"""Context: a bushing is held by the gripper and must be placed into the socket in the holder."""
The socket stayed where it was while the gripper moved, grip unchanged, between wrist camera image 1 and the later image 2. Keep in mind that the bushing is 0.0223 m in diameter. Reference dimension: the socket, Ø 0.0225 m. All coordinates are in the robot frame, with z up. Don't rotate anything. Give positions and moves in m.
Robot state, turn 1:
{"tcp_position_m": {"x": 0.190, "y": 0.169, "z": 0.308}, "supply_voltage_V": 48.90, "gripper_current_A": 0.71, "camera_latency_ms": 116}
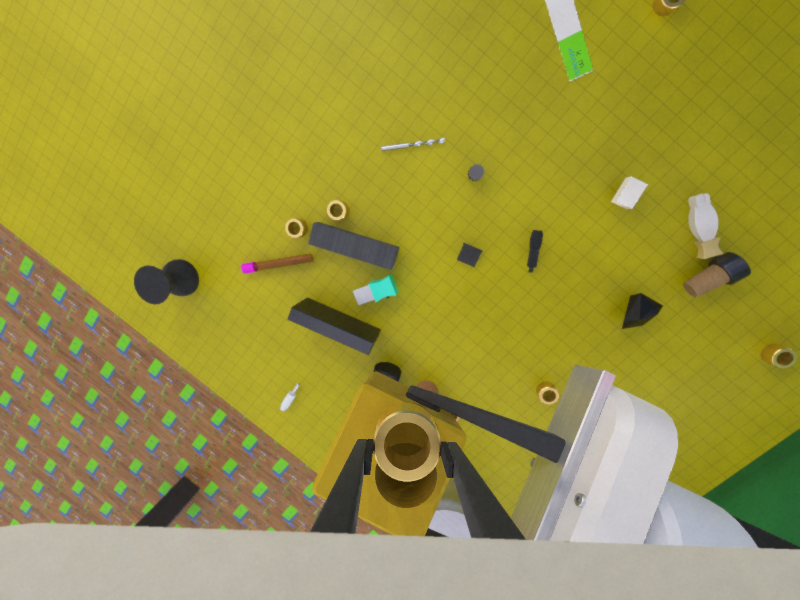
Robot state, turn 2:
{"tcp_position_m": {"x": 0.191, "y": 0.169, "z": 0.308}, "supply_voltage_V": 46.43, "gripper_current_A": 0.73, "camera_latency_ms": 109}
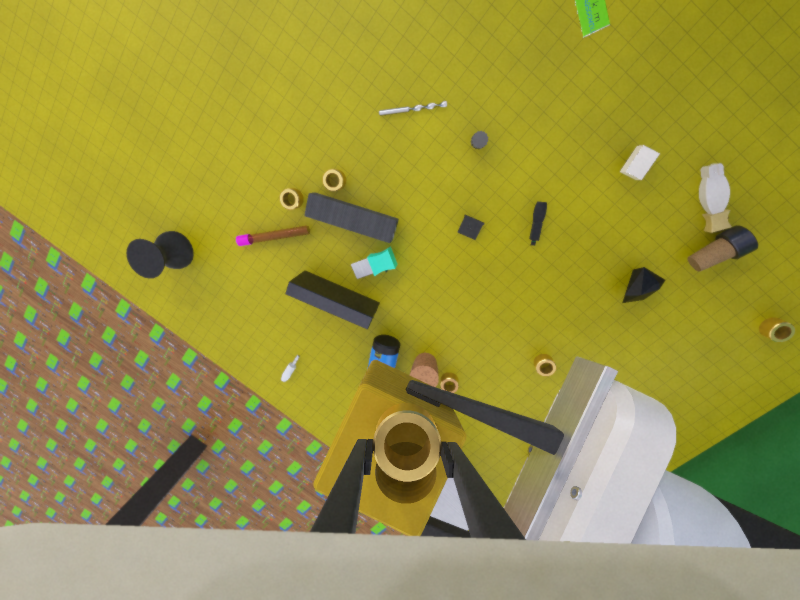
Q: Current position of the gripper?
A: {"x": 0.191, "y": 0.169, "z": 0.308}
